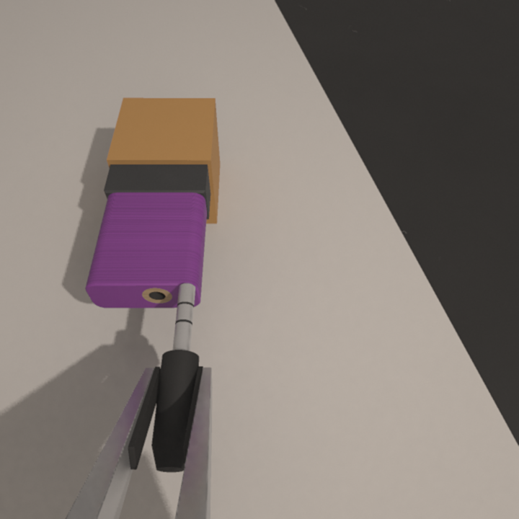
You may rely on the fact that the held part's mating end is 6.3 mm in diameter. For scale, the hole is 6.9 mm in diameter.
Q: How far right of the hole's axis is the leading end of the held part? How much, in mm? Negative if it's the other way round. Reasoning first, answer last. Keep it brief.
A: Tip at (187, 285), hole at (157, 295)
Gap along the axis ≈ 0.2 mm
Pushed straight in, it lands at (187, 285)
Its miss has a component of 28.9 px right
Scale that way ≈ 2.52 px/mm
Offset = 28.9 / 2.52 = 11.5 mm
Answer: 11.5
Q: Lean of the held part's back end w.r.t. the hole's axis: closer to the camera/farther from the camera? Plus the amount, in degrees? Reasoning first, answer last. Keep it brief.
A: Tip at (187, 285)
50 mm back along its center line: (175, 414)
If it were straight, that would be at (175, 414)
The difference has a component of 0.0 px farther from the camera
At about 0.9 px/mm, that's 0.0 / 0.9 = 0.0 mm
Its back end leans asin(0.0 / 50) = 0° that way
Answer: 0 deg
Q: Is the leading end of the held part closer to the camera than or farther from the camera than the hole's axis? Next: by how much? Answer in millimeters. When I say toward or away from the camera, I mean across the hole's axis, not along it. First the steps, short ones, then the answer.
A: Tip at (187, 285), hole at (157, 295)
Gap along the axis ≈ 0.2 mm
Pushed straight in, it lands at (187, 285)
Its miss has a component of 13.3 px closer to the camera
Scale that way ≈ 1.28 px/mm
Offset = 13.3 / 1.28 = 10.4 mm
Answer: Closer, 10.4 mm
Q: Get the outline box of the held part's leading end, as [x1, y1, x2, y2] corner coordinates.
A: [181, 282, 193, 288]
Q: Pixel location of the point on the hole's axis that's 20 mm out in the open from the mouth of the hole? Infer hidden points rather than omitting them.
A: (151, 340)
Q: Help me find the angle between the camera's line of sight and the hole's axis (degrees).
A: 60 deg
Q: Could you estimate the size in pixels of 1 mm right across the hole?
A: 2.5
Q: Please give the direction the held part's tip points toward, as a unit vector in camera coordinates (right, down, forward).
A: [-0.01, -0.81, 0.58]
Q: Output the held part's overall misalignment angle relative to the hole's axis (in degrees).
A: 0 deg
